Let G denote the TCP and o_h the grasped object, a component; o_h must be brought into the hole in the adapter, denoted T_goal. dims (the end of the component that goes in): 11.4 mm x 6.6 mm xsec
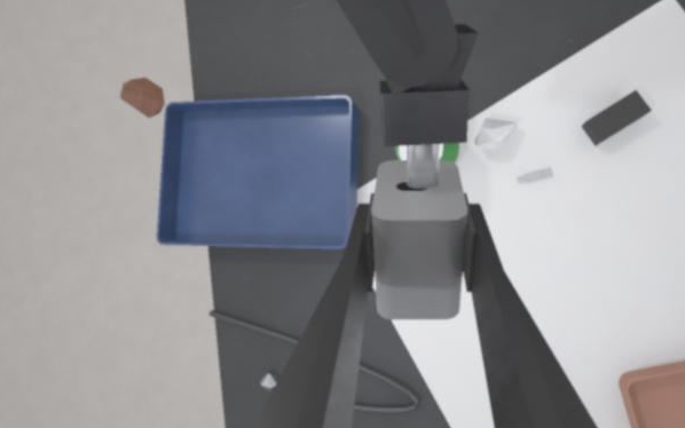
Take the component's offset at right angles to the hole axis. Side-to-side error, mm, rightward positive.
3.9 mm

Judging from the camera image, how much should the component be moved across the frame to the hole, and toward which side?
3.9 mm toward the left

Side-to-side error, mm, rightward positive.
3.9 mm
